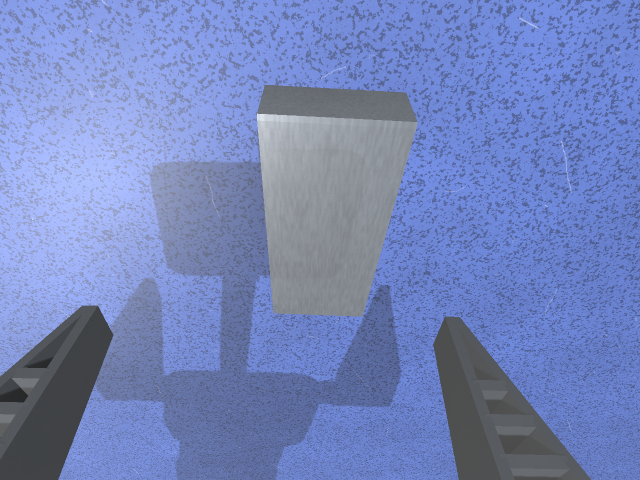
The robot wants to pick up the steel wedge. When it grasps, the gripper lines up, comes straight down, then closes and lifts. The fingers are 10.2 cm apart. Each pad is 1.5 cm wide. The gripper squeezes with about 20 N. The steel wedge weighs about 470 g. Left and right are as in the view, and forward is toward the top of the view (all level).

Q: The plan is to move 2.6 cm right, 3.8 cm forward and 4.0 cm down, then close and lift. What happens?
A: It's held firmly, and lifts cleanly.

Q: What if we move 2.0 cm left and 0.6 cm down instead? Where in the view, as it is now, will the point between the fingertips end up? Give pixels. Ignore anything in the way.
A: (212, 310)

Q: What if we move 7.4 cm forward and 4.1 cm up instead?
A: (186, 229)
